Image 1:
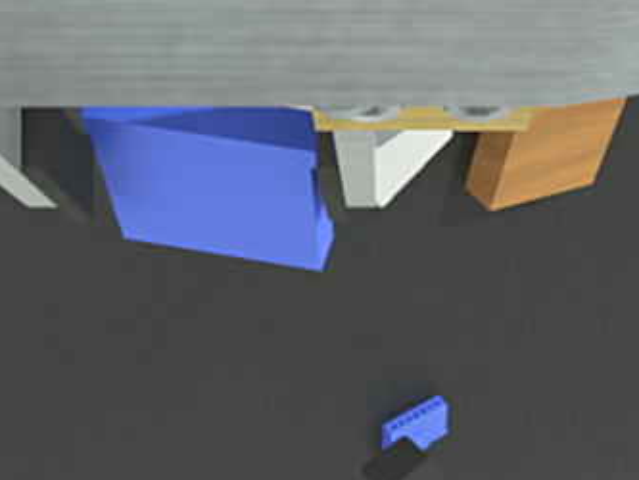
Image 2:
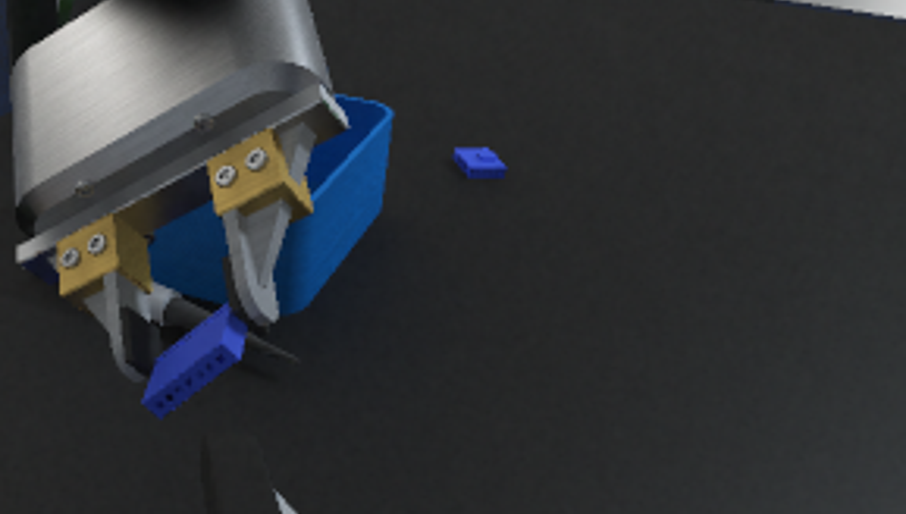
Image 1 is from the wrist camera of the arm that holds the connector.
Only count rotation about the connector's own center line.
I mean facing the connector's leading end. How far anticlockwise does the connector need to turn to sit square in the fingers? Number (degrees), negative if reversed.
-13

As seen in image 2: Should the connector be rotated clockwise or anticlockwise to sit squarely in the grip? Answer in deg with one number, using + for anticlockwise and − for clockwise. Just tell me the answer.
-13

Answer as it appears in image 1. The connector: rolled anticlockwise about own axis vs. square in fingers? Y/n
No

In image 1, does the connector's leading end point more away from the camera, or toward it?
Away
